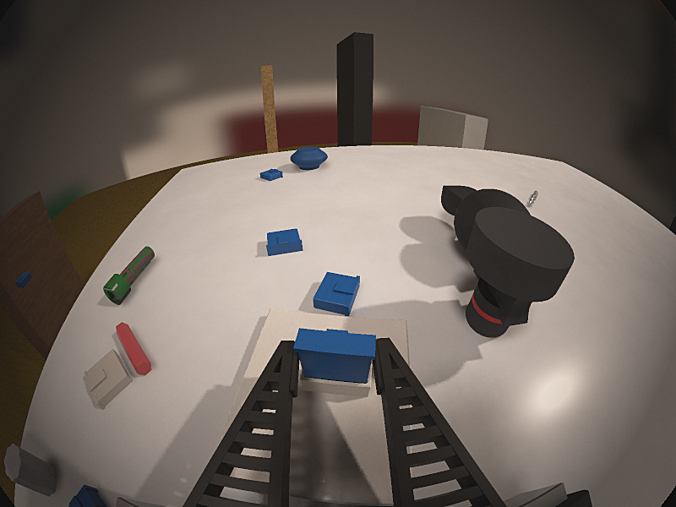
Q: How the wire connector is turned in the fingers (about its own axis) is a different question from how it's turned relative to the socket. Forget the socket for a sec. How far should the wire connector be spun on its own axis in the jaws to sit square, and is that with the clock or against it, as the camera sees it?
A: 8.8 degrees against the clock
